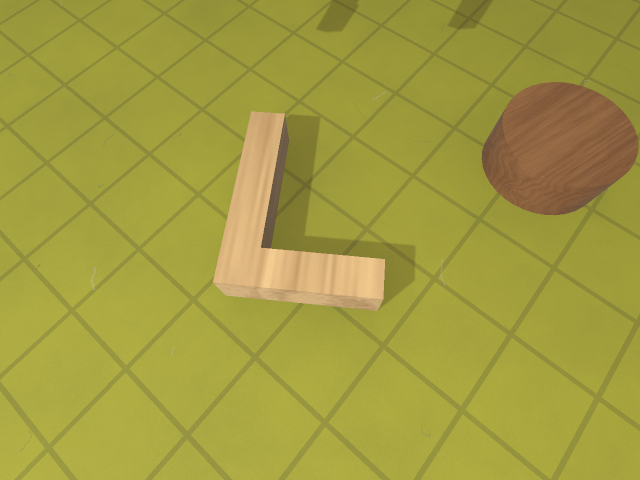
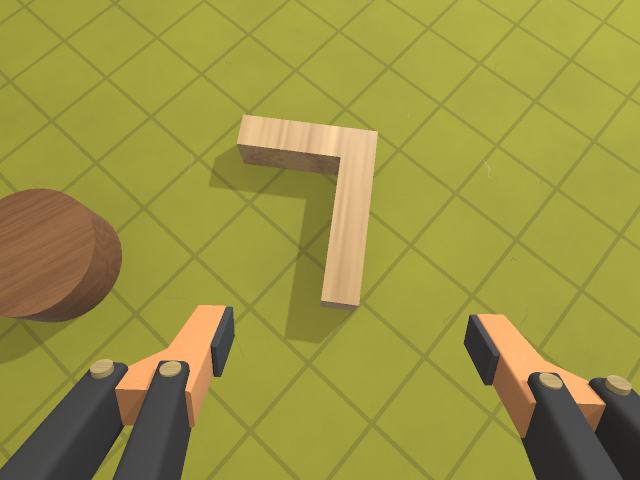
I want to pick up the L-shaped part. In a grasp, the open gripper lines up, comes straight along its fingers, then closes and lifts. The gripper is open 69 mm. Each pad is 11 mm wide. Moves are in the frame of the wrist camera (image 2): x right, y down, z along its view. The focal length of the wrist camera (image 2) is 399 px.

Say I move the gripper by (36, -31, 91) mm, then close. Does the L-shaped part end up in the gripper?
No

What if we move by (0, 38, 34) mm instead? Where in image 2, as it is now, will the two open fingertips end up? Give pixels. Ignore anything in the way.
(253, 403) and (433, 409)

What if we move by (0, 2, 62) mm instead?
(263, 297) and (415, 301)

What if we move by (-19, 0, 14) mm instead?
(186, 312) and (394, 319)

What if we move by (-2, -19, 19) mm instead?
(239, 255) and (439, 261)
